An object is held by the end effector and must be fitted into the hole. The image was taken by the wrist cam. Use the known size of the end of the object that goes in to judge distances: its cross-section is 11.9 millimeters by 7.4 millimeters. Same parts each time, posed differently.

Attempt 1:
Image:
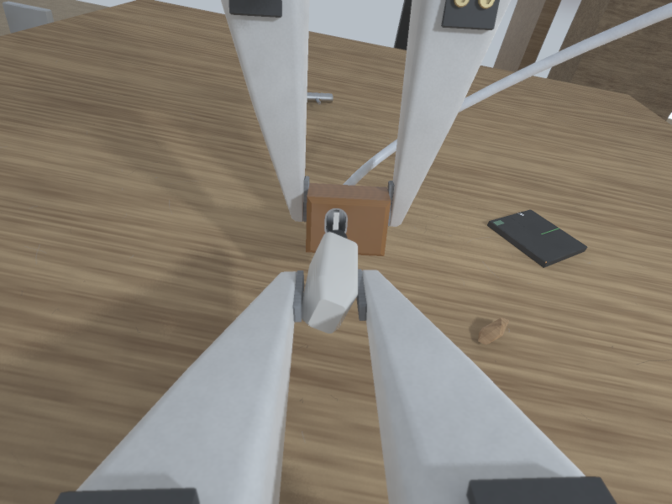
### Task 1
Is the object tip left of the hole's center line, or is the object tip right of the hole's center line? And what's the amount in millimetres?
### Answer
left, 0.3 mm
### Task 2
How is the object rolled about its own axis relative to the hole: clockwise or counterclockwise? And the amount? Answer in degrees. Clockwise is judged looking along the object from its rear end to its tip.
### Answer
clockwise, 21°
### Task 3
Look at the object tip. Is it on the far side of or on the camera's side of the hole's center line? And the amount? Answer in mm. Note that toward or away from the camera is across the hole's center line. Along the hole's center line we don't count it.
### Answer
camera's side, 2.5 mm
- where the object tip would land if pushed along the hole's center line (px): [335, 218]

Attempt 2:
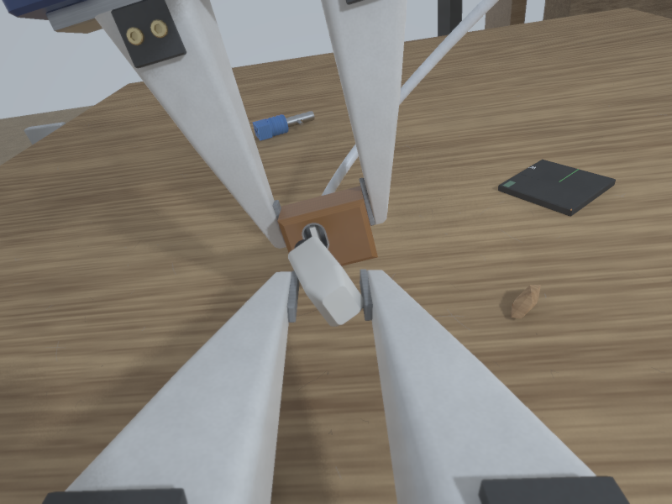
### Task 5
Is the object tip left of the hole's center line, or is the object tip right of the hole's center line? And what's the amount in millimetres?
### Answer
left, 2.6 mm
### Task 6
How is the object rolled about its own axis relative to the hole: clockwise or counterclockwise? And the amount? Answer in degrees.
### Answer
counterclockwise, 16°
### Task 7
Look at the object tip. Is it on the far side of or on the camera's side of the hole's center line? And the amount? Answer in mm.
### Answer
far side, 0.3 mm
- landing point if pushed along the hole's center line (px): [309, 239]

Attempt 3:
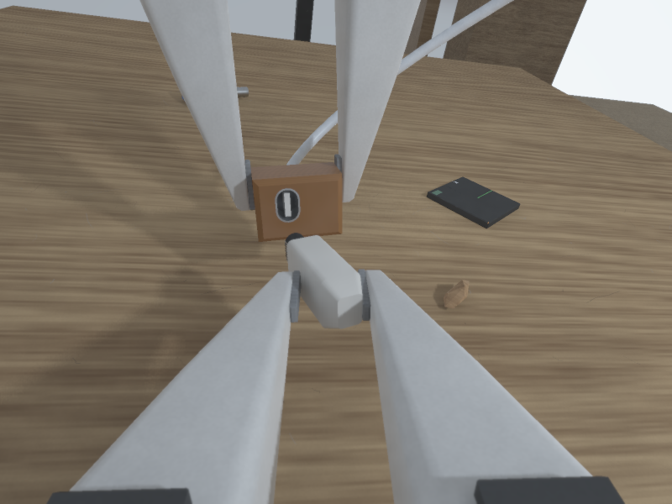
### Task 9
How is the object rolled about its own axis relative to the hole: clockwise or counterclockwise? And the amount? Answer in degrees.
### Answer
0°
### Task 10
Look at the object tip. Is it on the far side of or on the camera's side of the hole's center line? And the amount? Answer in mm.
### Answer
far side, 9.5 mm
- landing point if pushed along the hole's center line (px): [289, 228]

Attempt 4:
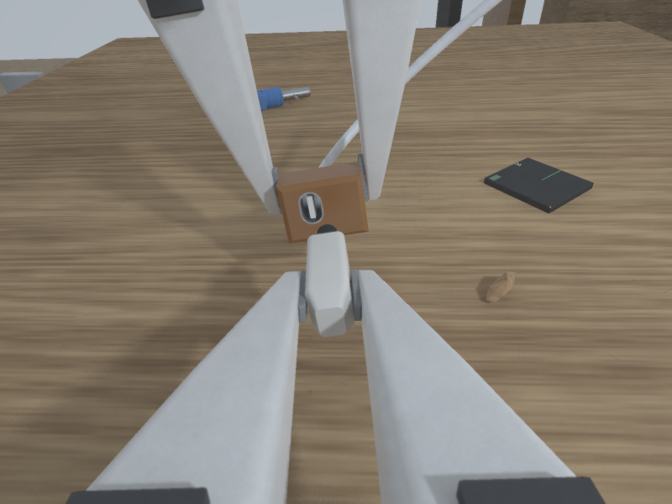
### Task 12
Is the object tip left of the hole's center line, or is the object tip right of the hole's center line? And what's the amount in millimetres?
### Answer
right, 6.9 mm
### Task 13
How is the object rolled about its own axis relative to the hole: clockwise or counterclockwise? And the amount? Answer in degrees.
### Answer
0°
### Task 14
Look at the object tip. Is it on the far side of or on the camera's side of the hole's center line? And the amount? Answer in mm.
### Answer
far side, 2.3 mm
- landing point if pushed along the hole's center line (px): [327, 214]

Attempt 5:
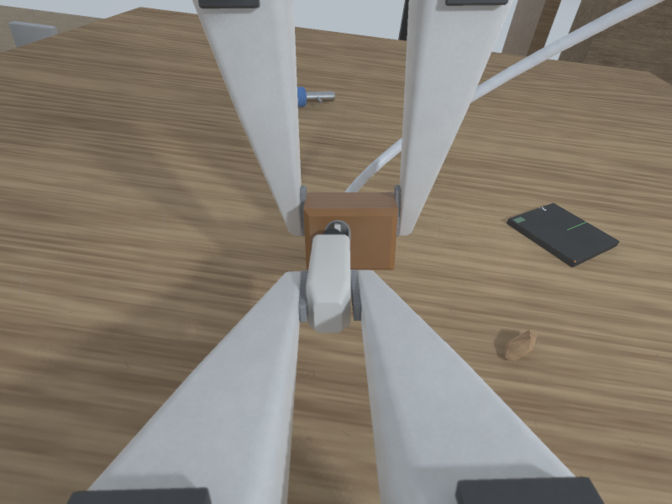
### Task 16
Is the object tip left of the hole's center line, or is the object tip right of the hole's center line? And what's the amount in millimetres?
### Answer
left, 1.9 mm
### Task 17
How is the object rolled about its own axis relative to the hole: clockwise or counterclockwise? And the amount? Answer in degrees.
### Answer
0°
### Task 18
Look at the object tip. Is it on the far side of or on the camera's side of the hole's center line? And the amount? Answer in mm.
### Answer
far side, 0.3 mm
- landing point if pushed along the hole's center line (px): [332, 237]

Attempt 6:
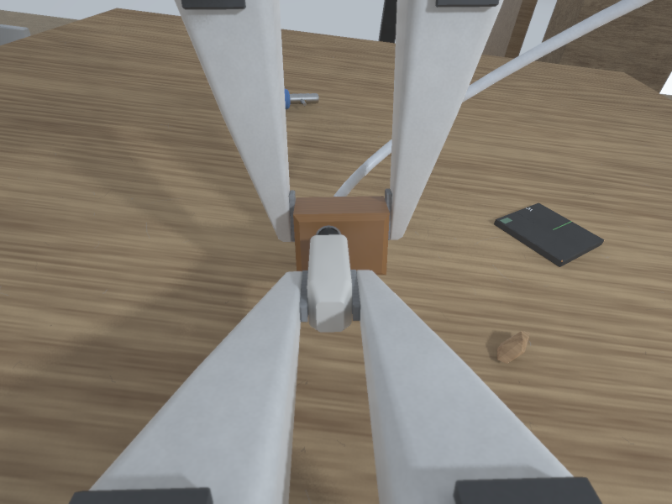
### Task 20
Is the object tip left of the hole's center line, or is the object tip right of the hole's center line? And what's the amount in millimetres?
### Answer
0.0 mm
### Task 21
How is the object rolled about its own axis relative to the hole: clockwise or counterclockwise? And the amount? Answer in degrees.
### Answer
0°
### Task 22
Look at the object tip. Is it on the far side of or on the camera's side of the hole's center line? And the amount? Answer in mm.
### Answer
0.0 mm
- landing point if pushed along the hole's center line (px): [328, 243]
